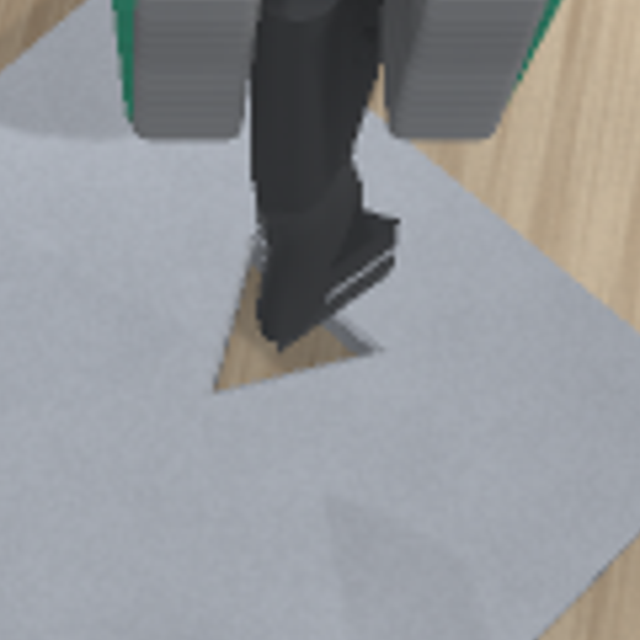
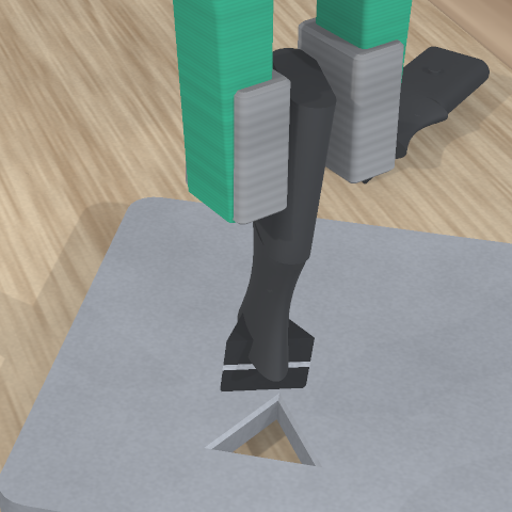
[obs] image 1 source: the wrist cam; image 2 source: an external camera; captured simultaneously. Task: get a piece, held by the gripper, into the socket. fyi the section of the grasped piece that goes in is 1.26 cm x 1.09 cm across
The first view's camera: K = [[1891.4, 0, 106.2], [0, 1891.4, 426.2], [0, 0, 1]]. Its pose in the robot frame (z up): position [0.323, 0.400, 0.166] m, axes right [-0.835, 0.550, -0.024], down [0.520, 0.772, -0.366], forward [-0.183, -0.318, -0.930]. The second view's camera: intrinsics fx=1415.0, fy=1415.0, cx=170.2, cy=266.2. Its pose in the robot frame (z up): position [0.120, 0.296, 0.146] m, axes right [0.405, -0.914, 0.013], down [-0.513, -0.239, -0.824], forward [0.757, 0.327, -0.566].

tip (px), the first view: (308, 286)
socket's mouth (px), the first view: (280, 326)
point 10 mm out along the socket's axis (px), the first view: (287, 278)
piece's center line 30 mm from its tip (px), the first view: (317, 87)
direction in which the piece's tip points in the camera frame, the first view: [0.07, 0.41, 0.91]
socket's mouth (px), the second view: (268, 435)
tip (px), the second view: (257, 374)
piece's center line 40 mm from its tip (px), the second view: (294, 134)
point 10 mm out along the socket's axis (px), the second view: (272, 383)
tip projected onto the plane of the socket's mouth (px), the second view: (253, 433)
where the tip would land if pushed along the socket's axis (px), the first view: (299, 340)

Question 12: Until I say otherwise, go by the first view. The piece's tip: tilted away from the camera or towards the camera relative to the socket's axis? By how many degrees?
towards, 2°

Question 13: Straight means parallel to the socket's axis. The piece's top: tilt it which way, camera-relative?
Toward the camera.

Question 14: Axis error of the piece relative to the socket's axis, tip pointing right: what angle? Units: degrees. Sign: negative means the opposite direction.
3

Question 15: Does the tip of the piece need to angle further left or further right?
Further left

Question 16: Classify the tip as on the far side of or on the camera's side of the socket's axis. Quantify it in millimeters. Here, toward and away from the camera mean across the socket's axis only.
camera's side, 1 mm

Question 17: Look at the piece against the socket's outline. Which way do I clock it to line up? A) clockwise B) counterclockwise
A

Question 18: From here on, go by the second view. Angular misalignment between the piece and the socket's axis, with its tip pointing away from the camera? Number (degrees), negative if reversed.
0
